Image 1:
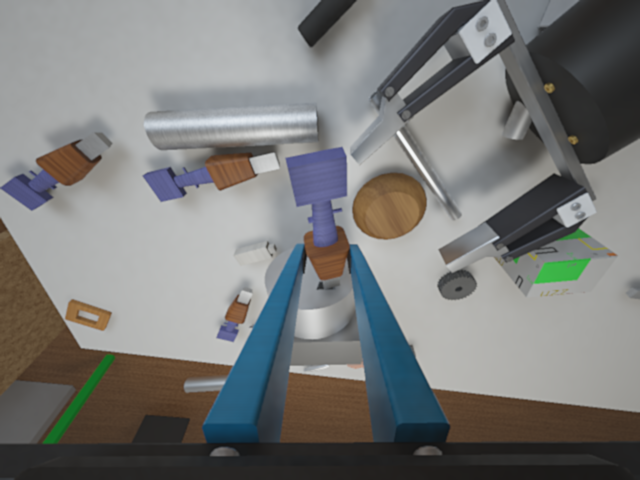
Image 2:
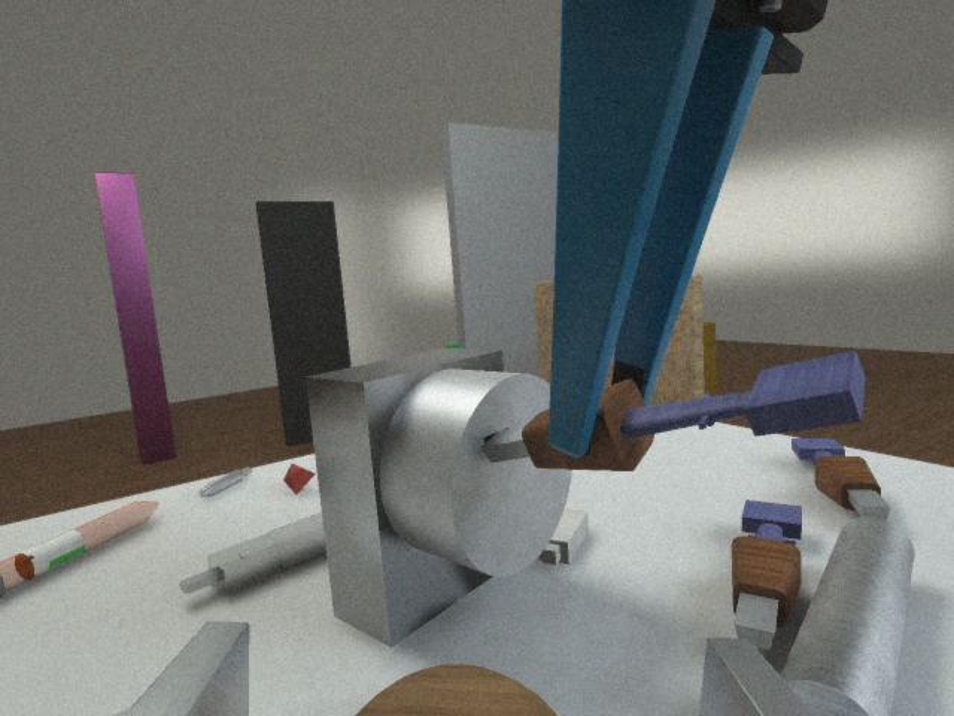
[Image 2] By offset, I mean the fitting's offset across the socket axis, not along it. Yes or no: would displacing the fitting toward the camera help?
No

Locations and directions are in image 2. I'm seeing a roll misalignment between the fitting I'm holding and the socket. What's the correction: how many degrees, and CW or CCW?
12° CW

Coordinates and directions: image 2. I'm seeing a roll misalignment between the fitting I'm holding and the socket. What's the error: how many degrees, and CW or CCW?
12° CCW

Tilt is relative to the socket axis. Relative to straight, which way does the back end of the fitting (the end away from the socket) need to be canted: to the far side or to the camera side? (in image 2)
Far side

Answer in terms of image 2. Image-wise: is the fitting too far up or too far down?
Too far down

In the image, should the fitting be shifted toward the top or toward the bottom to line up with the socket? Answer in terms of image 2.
Toward the top

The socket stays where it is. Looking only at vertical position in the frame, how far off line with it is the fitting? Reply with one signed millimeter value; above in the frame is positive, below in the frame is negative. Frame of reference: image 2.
-1.5 mm

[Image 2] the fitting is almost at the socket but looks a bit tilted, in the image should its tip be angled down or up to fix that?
its tip should be angled up.
